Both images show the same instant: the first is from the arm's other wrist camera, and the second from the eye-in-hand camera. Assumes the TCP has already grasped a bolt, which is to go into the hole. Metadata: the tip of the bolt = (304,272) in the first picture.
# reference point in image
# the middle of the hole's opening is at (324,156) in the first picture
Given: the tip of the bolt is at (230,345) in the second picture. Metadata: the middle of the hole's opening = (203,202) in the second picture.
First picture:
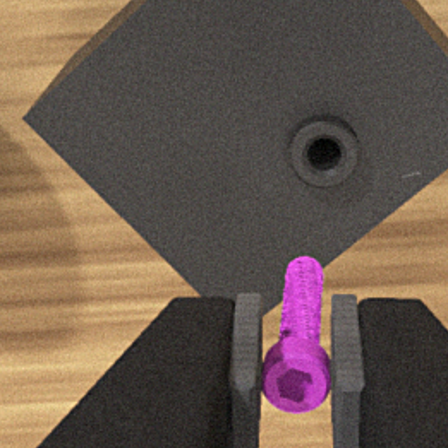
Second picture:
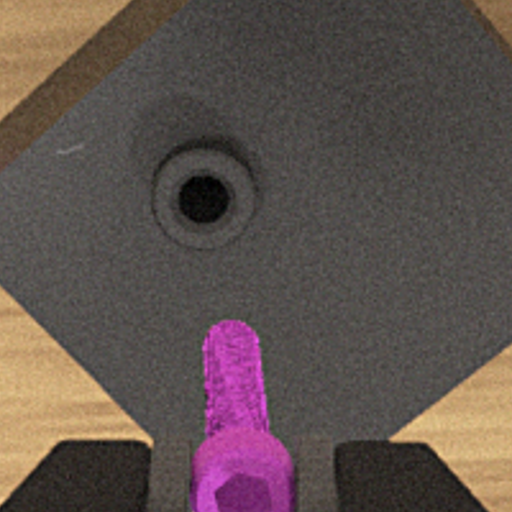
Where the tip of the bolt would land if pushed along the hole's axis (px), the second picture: (234,191)
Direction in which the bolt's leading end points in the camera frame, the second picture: [-0.02, -0.40, 0.91]
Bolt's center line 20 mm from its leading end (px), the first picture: (297,360)
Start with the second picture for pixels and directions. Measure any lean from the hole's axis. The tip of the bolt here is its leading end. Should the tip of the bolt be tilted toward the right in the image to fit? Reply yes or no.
yes
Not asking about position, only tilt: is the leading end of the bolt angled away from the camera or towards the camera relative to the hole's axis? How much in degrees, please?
Away, 0.4°
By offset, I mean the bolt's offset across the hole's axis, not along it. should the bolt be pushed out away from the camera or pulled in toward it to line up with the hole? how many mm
pushed out away from the camera, 1.1 mm
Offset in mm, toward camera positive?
1.1 mm
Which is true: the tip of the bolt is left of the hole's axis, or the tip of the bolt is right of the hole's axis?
Right
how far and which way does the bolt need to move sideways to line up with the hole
2.8 mm left
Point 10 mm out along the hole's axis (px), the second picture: (200,235)
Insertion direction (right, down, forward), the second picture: [0.02, -0.41, 0.91]
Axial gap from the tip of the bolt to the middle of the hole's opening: 38.2 mm
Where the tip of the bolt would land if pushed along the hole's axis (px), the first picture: (303,162)
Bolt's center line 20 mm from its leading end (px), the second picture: (240,465)
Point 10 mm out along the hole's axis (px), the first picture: (326,179)
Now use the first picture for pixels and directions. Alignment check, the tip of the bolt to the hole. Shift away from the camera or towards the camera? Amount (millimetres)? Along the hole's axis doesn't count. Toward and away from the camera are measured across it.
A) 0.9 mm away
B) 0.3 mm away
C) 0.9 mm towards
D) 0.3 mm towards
C
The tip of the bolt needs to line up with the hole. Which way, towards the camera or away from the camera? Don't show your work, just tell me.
Towards
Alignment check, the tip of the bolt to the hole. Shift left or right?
Right
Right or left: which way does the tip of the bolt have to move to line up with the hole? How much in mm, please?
Right, 2.9 mm
